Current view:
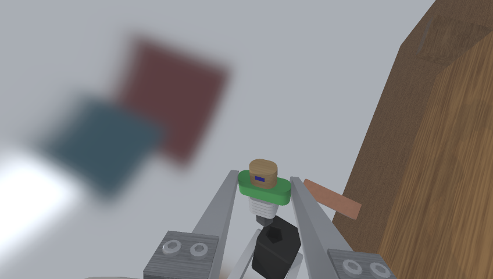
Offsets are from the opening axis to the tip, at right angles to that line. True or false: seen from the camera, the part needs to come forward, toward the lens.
True

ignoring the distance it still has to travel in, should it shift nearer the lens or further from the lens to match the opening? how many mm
nearer the lens, 6.7 mm

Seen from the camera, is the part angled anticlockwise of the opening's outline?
Yes

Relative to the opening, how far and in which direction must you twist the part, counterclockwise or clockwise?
Twist it 10° clockwise.

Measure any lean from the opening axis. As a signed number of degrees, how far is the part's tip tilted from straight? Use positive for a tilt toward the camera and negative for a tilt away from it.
+3°

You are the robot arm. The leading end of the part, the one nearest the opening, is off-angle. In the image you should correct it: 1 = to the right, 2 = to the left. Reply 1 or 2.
2

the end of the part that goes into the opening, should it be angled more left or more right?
left

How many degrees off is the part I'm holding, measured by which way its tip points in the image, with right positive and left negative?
9°

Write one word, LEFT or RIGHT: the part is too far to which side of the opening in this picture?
LEFT

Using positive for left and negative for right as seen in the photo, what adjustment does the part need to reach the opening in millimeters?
-9.6 mm
